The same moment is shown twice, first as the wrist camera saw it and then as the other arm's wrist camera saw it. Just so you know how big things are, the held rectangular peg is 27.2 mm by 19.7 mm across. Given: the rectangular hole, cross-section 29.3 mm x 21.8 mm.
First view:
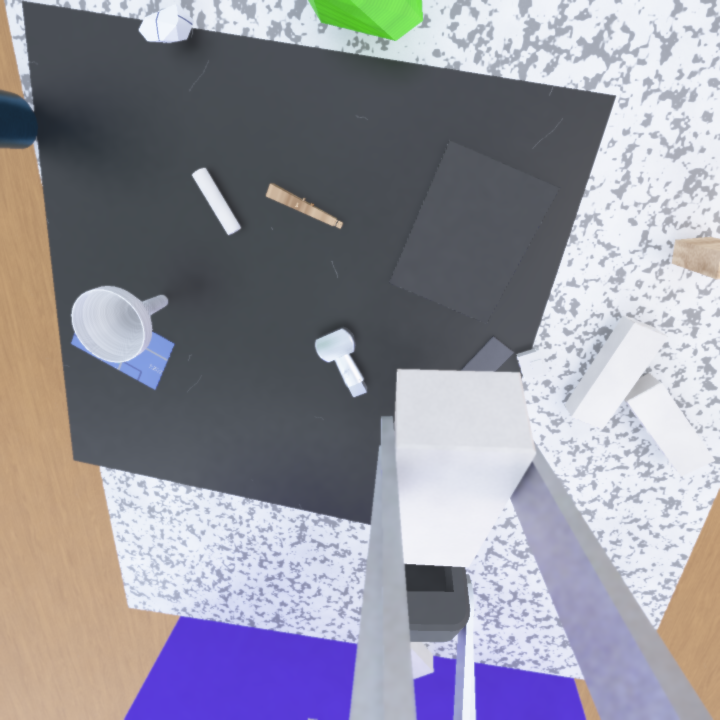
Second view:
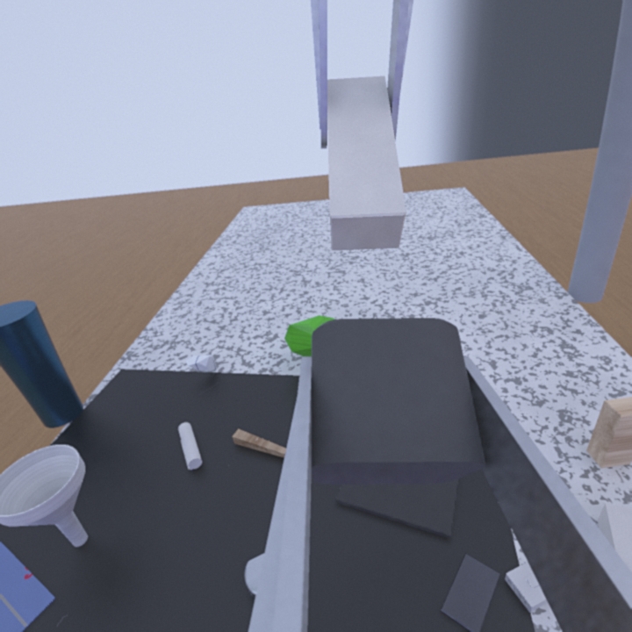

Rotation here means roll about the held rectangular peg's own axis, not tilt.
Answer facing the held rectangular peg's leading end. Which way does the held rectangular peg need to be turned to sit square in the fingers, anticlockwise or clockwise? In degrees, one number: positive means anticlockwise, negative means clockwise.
-2.6
